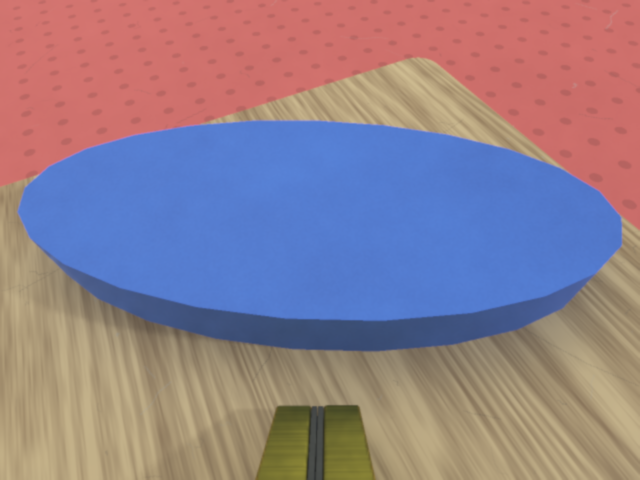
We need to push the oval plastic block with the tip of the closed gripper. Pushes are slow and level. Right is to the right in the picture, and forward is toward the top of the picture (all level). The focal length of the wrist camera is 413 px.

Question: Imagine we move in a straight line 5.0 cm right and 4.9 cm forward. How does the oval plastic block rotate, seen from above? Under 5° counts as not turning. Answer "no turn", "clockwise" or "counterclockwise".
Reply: counterclockwise
